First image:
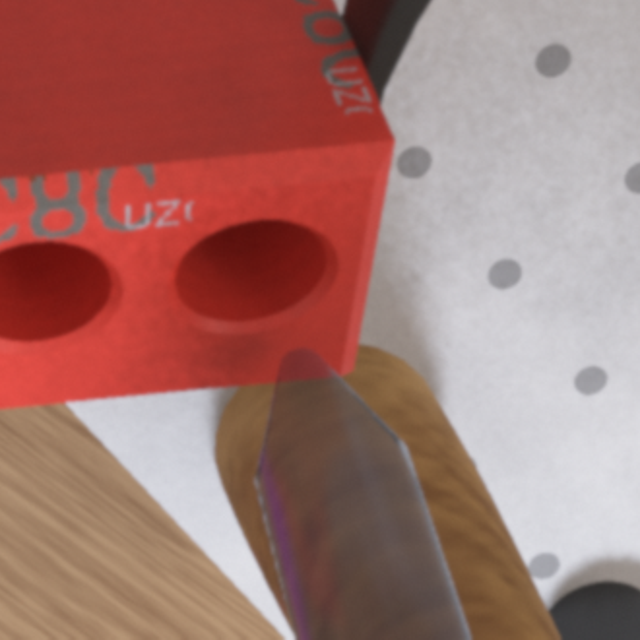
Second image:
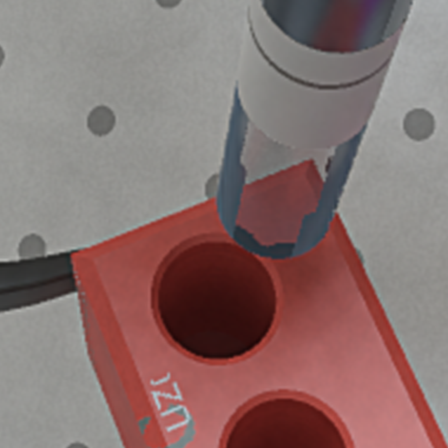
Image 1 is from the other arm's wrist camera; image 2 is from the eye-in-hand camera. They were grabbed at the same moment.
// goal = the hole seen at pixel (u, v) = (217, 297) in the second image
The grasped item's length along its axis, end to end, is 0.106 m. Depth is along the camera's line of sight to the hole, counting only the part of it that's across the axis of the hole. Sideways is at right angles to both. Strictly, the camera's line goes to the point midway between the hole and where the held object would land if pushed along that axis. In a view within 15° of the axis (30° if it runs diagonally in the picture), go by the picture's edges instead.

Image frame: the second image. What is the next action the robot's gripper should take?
Tilt the grasped item's rear end 2.3° left, pivoting on its tip. Shift the grasped item 5.4 mm left and 8.2 mm to the near side. Then push it straight in.
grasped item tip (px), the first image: (299, 358)
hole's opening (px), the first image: (252, 278)
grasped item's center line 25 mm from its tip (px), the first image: (365, 585)
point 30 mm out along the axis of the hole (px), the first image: (335, 543)
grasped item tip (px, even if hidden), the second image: (267, 231)
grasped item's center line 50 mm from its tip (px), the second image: (305, 91)
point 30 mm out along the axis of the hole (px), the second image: (221, 227)
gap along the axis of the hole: 3.6 mm
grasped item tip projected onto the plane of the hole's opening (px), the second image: (265, 240)
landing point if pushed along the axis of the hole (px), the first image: (290, 331)

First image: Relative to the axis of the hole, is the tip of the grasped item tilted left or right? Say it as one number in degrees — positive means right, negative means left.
1.4
